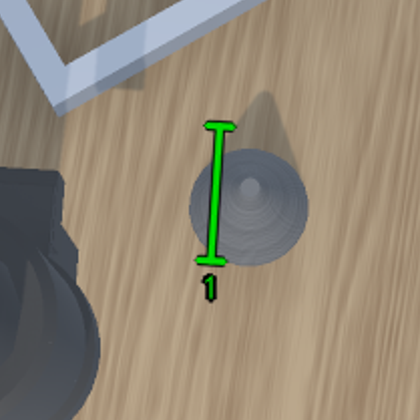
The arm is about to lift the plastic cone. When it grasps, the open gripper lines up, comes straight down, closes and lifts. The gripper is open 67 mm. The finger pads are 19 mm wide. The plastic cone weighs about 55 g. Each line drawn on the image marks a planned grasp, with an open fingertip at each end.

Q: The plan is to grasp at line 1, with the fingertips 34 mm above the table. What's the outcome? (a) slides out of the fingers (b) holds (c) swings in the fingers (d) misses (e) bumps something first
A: a
